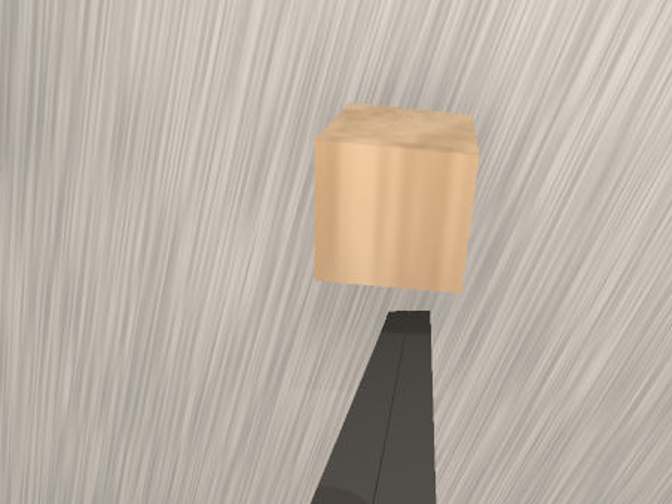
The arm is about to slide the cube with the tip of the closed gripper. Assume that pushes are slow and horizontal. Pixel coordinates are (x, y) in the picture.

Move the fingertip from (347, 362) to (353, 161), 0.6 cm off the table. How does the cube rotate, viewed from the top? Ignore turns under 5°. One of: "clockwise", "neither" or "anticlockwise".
clockwise
